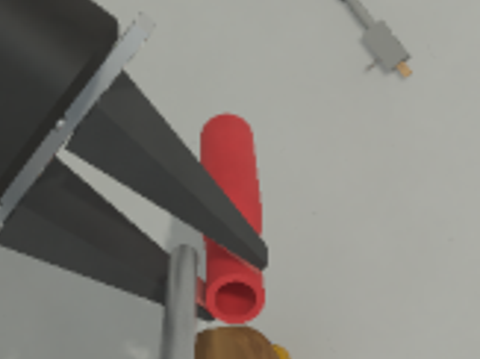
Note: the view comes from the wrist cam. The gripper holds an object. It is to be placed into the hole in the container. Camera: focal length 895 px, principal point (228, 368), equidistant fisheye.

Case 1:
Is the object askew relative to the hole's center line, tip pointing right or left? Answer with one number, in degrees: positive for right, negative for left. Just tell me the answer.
0
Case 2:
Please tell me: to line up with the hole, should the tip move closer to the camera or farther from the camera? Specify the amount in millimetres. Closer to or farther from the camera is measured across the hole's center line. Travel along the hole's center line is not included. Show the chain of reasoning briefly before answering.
Tip at (184, 257), hole at (235, 299)
Gap along the axis ≈ 18.9 mm
Pushed straight in, it lands at (185, 226)
Its miss has a component of 73.9 px closer to the camera
Scale that way ≈ 2.78 px/mm
Offset = 73.9 / 2.78 = 26.6 mm
=> farther, 26.6 mm
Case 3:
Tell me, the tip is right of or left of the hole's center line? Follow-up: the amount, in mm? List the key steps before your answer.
Tip at (184, 257), hole at (235, 299)
Gap along the axis ≈ 18.9 mm
Pushed straight in, it lands at (185, 226)
Its miss has a component of 49.1 px left
Scale that way ≈ 3.23 px/mm
Offset = 49.1 / 3.23 = 15.2 mm
=> left, 15.2 mm
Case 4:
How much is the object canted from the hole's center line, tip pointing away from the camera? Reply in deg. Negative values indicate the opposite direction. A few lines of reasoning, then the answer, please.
If it were straight, the object would be seen about 30° from end-on
It's seen about 21° from end-on
Its rear end leans 30 - 21 = 9° closer to the camera, so its tip points farther from the camera
=> 9
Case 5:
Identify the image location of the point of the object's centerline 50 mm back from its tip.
(178, 332)
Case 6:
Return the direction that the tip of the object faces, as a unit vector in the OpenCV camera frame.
[-0.02, -0.46, 0.89]
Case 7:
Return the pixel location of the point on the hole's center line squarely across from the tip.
(237, 333)
